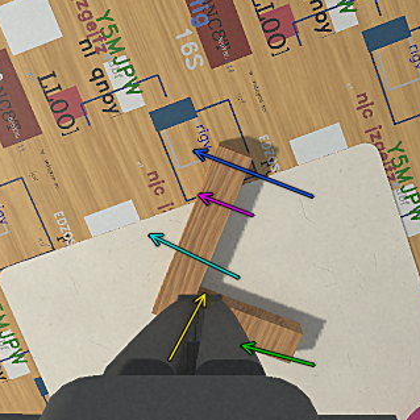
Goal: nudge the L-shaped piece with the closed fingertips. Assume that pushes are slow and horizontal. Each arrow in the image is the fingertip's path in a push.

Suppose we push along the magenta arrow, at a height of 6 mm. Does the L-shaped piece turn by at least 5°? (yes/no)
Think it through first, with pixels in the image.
The push goes from (252, 215) to (199, 195).
In the image, it goes mostly left.
The center of mass is at (217, 269).
The push's line passes above the center of mass.
Pushing left, above the center of mass, turns it counterclockwise.
Answer: yes
